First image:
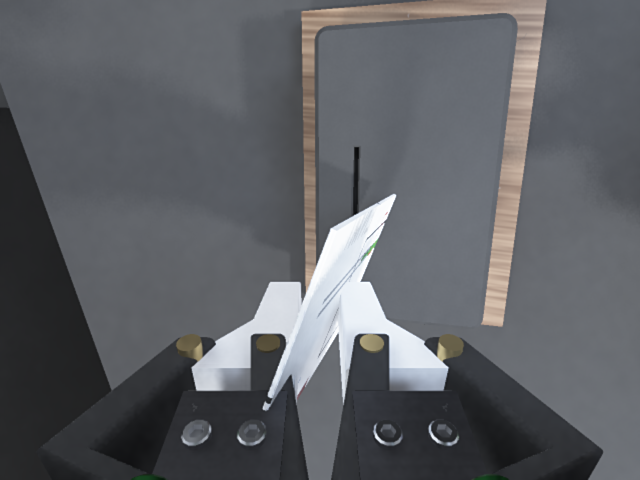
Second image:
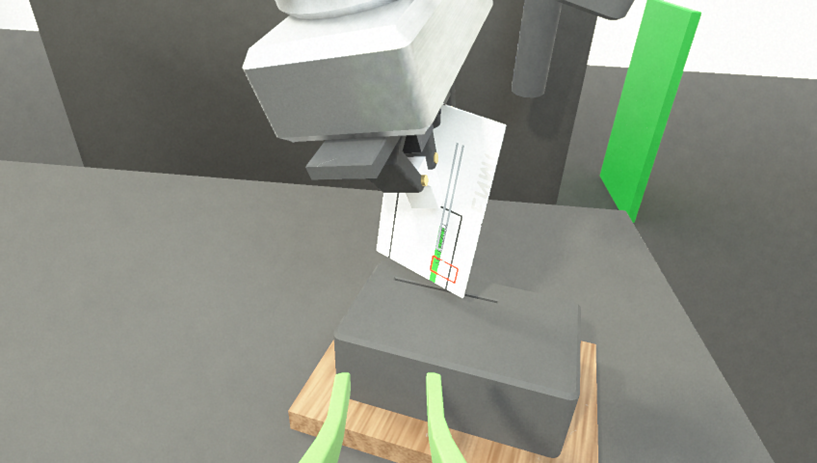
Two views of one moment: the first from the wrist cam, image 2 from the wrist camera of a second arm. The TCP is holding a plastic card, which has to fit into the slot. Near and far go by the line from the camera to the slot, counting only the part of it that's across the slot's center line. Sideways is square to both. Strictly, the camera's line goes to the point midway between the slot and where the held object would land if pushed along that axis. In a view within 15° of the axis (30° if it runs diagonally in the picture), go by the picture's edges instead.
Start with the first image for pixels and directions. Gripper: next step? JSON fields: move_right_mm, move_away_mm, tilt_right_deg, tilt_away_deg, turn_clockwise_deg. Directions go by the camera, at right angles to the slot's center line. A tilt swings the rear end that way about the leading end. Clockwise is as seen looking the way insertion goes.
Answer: {"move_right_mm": -11.8, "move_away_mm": -9.0, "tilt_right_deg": 4, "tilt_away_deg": 4, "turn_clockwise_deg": -19}
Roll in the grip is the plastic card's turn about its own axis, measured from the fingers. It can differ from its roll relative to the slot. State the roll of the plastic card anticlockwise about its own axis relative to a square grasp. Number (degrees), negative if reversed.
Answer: -21
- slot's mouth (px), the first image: (354, 220)
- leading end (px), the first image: (366, 263)
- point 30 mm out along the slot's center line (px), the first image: (339, 240)
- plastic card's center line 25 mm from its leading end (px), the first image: (352, 282)
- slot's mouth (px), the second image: (444, 289)
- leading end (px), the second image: (417, 273)
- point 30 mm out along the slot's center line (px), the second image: (449, 240)
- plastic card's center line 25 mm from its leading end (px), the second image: (425, 230)
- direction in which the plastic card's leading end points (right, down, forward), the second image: [-0.14, 0.85, 0.51]
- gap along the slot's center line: 11.6 mm
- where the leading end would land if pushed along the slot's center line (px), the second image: (416, 291)
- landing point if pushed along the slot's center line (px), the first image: (370, 254)
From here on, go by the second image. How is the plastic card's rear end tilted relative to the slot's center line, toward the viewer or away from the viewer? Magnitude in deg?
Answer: away, 1°
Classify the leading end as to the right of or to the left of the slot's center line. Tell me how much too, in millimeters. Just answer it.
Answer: left, 14.5 mm
